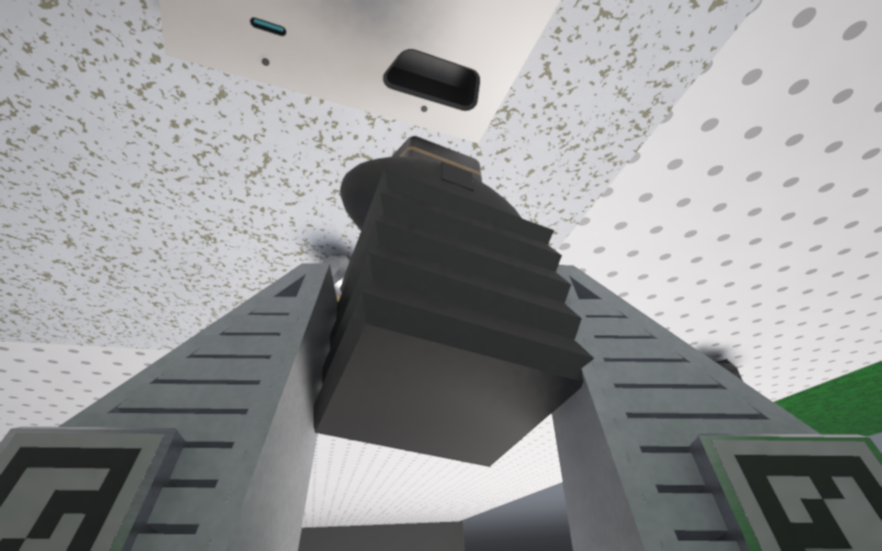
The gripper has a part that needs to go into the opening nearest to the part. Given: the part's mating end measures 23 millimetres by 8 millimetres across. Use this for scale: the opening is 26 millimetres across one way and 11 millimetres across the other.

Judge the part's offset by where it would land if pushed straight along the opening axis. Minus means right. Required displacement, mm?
-1 mm
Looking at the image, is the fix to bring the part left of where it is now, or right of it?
The fix is to bring it right.
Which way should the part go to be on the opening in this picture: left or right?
right
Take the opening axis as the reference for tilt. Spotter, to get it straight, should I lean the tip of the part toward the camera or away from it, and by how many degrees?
Toward the camera, 13.7°
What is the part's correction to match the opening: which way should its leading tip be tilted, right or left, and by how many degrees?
Left, 2.5 degrees
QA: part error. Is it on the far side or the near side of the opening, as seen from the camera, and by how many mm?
Far side, 4 mm
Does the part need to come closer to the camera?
Yes.
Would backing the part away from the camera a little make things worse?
Yes
